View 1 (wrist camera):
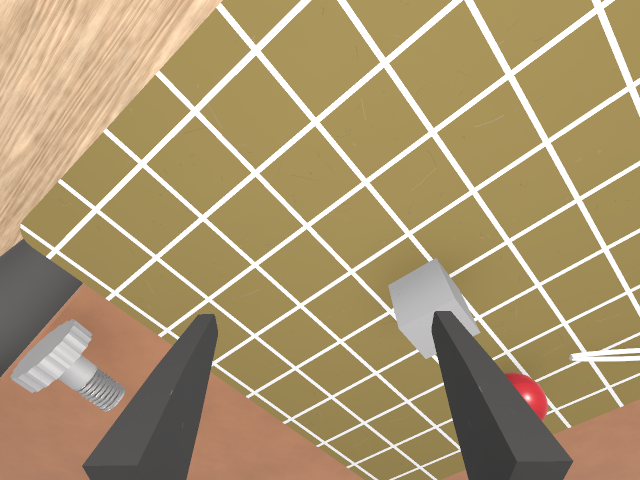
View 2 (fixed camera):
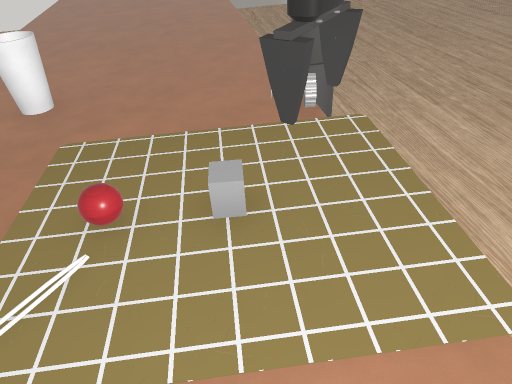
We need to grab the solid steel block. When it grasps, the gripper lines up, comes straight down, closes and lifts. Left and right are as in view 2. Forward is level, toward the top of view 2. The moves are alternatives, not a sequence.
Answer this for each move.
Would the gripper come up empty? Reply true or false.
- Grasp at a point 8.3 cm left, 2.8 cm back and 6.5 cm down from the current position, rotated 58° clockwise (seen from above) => false
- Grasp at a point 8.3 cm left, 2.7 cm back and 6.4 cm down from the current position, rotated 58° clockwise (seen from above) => false
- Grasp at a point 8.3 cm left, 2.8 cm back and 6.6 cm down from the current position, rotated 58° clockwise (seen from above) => false
